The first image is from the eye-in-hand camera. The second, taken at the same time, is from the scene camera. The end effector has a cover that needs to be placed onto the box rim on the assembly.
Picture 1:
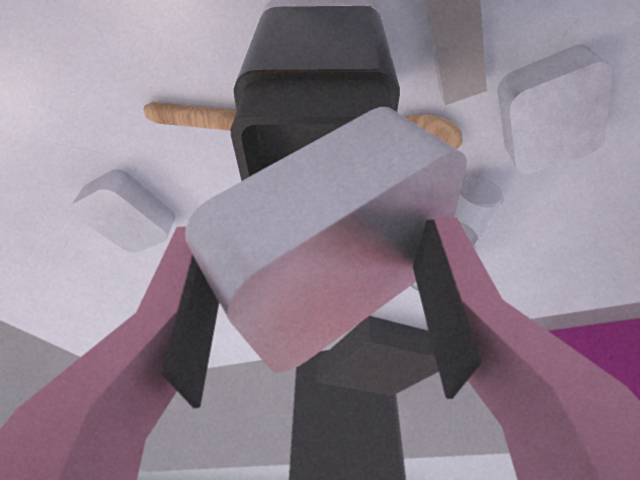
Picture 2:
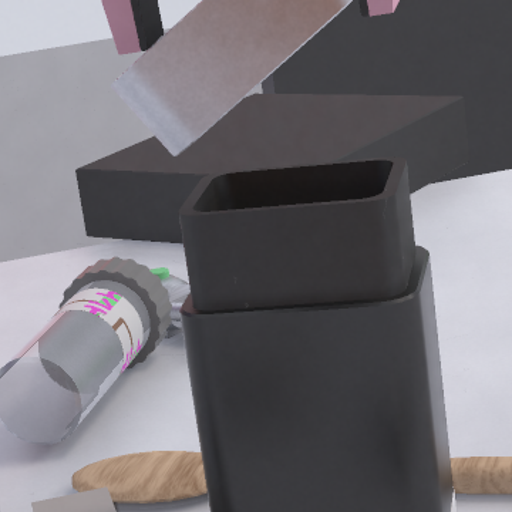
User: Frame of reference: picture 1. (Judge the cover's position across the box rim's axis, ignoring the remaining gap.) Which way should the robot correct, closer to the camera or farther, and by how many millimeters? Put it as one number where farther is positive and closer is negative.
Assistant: +7.0 mm

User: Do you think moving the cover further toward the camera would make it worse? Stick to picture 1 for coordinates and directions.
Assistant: Yes

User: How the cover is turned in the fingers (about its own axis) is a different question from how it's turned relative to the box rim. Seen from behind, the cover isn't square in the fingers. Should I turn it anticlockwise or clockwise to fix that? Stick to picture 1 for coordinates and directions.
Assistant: clockwise

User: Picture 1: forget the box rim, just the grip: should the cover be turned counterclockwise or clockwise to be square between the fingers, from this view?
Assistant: clockwise

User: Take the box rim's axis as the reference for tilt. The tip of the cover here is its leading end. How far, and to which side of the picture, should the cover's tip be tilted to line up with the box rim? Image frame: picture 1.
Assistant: 35° to the right

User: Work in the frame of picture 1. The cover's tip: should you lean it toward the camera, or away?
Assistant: toward

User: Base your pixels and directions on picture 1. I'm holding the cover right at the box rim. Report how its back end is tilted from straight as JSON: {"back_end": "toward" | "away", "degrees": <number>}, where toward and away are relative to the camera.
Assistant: {"back_end": "toward", "degrees": 3}

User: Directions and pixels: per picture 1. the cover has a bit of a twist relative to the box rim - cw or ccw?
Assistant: ccw
